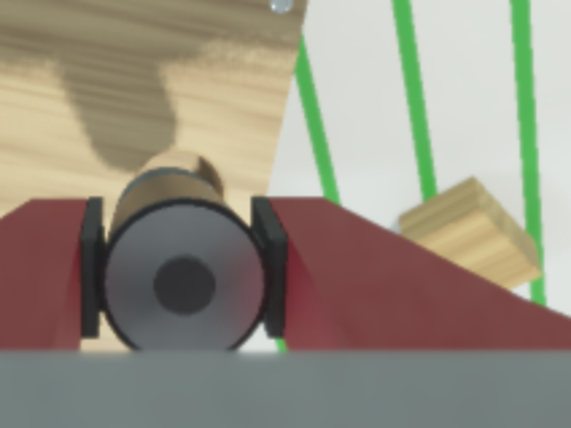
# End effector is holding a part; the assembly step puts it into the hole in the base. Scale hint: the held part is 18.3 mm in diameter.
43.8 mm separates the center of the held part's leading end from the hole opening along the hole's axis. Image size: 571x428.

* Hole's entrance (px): (178, 196)
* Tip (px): (167, 220)
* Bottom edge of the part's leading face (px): (167, 274)
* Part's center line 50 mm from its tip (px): (178, 263)
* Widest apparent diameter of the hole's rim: 92 px
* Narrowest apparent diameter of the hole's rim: 90 px
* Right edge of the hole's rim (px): (224, 196)
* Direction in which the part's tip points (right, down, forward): [0.03, -0.12, 0.99]
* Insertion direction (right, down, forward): [0.03, -0.12, 0.99]
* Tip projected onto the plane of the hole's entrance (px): (162, 199)

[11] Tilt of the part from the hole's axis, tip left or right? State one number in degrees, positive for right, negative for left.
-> 0

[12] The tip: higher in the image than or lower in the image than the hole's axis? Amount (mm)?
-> Lower, 1 mm
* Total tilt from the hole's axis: 0 deg
